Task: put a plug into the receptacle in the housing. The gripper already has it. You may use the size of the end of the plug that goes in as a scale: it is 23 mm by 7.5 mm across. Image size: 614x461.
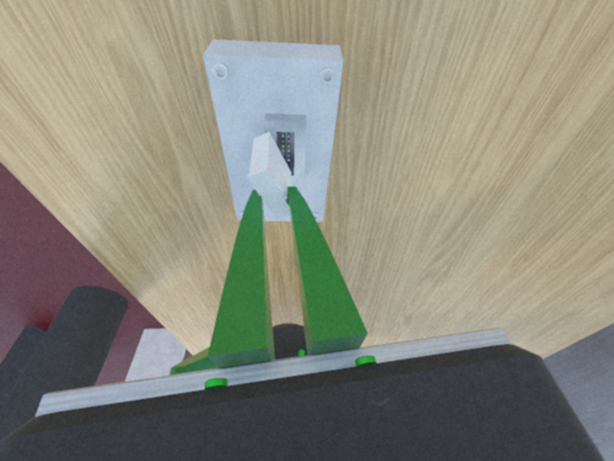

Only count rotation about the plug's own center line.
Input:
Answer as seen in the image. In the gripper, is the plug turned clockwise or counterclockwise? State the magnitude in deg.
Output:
22° counterclockwise
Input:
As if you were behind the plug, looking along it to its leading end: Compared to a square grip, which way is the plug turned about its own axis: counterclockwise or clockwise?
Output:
counterclockwise
